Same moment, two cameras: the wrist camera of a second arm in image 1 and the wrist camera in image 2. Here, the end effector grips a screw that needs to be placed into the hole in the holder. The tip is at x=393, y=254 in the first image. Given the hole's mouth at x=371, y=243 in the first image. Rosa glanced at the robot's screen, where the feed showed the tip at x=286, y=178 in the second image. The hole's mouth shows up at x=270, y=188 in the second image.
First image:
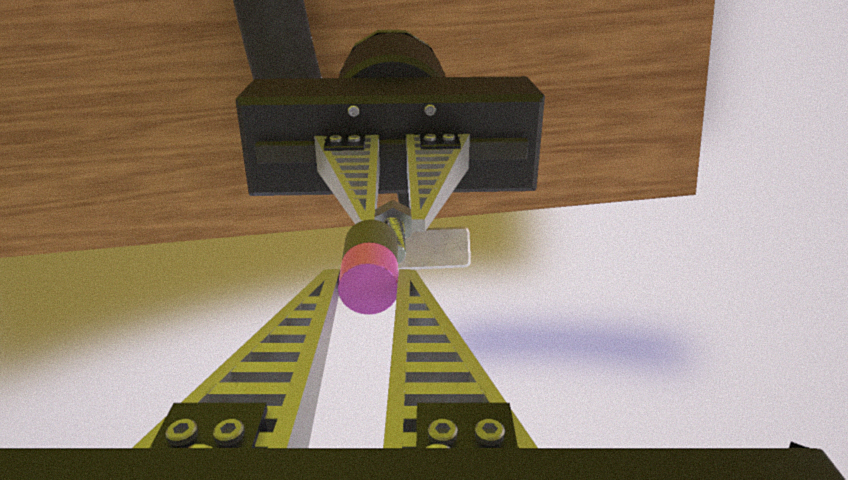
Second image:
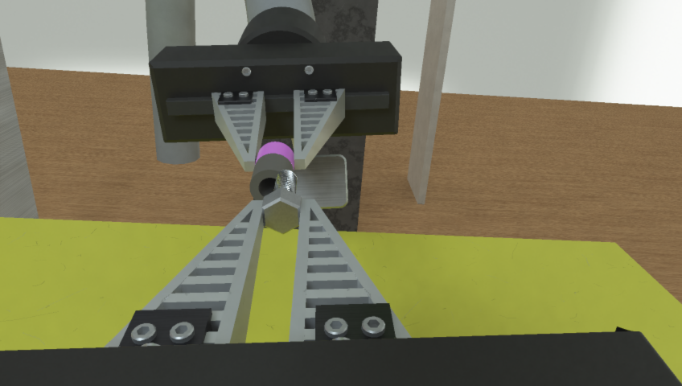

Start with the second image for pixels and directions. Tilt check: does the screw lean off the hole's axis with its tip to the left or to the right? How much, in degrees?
0°
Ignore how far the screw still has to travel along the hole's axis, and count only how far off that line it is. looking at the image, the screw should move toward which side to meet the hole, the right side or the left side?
the left side
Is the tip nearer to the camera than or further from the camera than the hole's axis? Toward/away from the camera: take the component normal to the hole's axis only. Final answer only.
nearer
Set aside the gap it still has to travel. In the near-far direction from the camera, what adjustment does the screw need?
Move it farther from the camera.
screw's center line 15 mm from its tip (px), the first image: x=393, y=233
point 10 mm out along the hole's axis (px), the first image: x=372, y=229
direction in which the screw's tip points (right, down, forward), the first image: [0.05, 0.45, -0.89]
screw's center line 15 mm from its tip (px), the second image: x=284, y=198
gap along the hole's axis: 1.7 mm
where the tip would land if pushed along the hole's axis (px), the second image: x=286, y=176
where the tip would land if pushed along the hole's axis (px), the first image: x=393, y=257
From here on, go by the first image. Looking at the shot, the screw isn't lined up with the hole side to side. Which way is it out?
Right
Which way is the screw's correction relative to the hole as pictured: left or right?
Left
